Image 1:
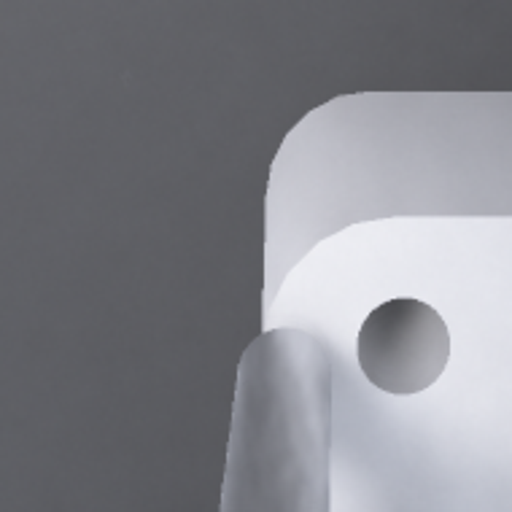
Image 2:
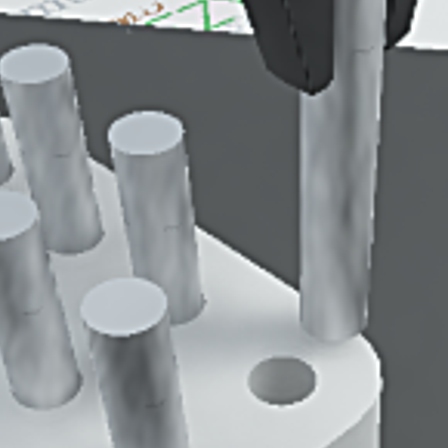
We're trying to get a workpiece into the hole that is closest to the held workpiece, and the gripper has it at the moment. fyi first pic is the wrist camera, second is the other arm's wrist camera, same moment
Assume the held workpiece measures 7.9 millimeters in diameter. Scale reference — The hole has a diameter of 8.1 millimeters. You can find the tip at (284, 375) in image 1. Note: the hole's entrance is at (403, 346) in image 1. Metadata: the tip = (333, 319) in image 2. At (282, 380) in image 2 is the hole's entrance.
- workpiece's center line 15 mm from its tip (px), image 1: (277, 479)
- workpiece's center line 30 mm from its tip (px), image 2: (341, 74)
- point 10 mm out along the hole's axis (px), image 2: (278, 313)
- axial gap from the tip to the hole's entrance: 1.7 mm
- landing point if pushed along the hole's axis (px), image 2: (333, 330)
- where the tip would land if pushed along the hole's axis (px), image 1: (284, 365)

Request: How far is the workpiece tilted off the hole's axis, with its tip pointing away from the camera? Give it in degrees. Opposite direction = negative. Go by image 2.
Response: -1.4

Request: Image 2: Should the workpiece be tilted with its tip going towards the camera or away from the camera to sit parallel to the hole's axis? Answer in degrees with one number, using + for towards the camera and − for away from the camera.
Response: -1.4

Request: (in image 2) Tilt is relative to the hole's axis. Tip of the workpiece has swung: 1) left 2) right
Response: 1

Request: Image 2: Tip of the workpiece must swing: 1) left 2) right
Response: 2

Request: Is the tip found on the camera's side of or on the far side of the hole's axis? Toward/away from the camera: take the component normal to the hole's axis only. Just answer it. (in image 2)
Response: far side

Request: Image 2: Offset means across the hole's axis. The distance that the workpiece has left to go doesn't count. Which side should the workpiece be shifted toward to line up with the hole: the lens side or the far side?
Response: the lens side
